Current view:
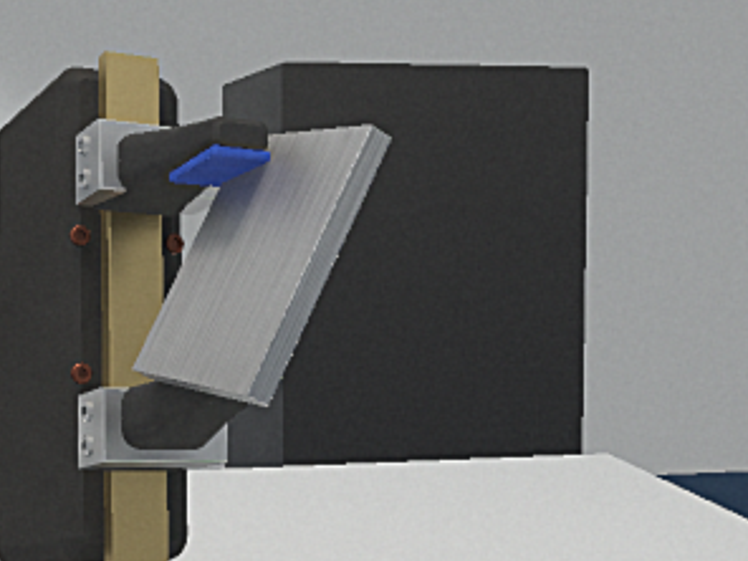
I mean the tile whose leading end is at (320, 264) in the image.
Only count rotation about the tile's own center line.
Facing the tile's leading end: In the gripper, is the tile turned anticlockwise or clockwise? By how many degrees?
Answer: clockwise, 23°

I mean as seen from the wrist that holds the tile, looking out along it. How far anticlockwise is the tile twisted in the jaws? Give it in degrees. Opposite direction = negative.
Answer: +23

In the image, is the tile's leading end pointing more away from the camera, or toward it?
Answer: toward
